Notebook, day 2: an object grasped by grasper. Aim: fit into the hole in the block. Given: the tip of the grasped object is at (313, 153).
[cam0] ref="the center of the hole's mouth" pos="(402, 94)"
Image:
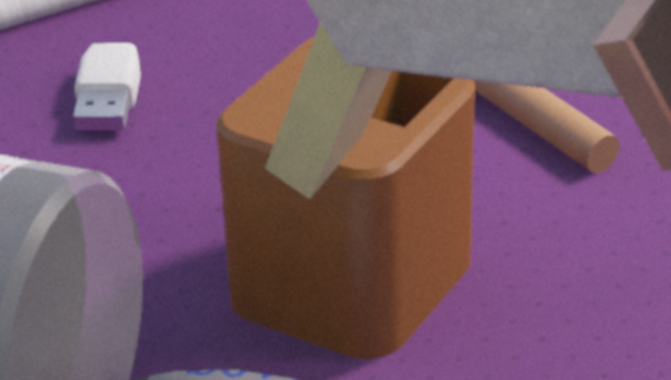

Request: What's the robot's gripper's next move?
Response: Swing the object's top 14.7° to the left and 23.1° further from the camera, pivoting on its lower end. Shift the object 1.81 cm to the right and 2.92 cm further from the camera. Then slide it straight in.
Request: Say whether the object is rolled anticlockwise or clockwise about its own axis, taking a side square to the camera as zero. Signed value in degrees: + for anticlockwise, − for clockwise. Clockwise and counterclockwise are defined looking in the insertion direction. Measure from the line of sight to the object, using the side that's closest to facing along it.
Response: -14.8
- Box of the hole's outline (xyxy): [348, 62, 454, 127]
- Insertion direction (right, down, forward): [-0.03, 0.79, 0.61]
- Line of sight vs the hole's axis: 57.9°
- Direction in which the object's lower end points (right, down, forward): [-0.31, 0.48, 0.82]
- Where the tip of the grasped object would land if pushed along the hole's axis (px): (314, 175)
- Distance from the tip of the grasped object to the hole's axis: 3.43 cm
